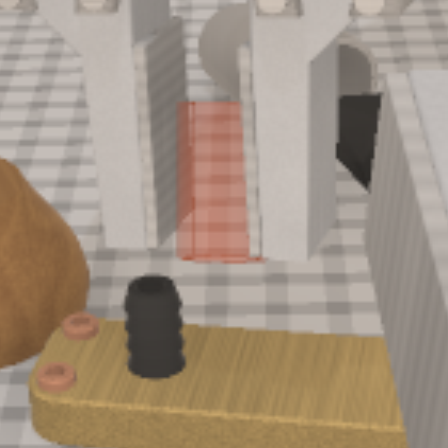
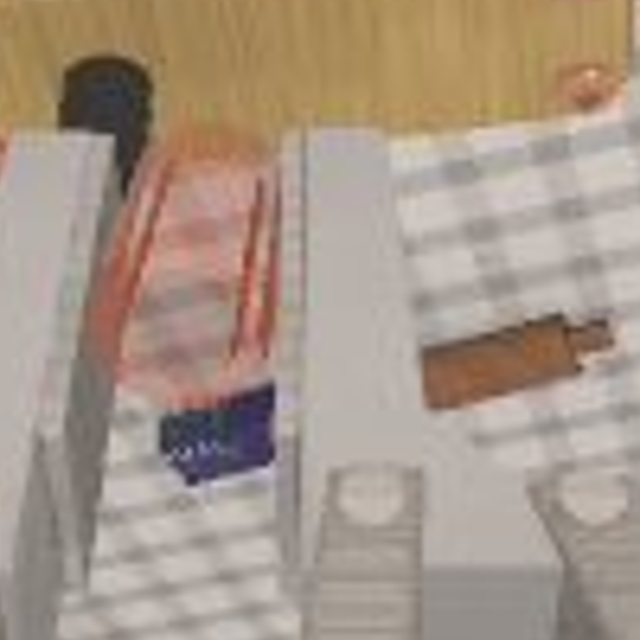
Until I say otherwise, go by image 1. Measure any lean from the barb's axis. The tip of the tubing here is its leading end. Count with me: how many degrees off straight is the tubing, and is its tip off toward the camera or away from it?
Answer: 23 degrees, toward the camera.

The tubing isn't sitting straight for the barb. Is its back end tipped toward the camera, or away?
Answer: Away

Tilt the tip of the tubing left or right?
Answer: Right

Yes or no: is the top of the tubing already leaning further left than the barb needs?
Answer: no

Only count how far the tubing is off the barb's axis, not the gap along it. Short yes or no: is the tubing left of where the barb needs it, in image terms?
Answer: No

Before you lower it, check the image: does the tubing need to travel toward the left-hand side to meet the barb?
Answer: Yes
